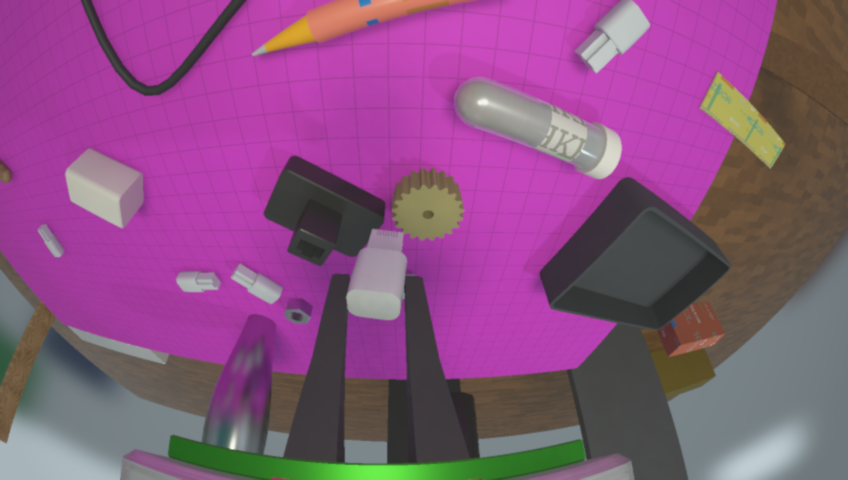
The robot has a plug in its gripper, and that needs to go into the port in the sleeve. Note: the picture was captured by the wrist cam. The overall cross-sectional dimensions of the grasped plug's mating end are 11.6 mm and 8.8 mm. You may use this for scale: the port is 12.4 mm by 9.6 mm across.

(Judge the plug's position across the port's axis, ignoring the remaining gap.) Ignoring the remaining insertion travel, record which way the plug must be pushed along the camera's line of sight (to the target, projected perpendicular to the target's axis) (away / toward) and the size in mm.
Away, 29.0 mm
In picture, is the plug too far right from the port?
Yes
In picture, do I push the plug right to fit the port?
No
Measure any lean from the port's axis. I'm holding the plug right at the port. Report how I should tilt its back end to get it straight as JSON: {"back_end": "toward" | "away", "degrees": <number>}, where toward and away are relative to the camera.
{"back_end": "away", "degrees": 9}
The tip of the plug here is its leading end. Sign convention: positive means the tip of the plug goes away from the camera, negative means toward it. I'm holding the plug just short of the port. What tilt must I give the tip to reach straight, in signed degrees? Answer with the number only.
-9
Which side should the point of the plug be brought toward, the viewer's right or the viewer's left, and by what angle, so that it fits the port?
The viewer's left, 6°
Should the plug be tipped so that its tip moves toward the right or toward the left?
Its tip should move toward the left.
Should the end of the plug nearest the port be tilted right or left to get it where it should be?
left
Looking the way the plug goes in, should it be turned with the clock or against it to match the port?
With it
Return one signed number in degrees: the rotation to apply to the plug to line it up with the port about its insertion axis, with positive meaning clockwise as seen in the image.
29
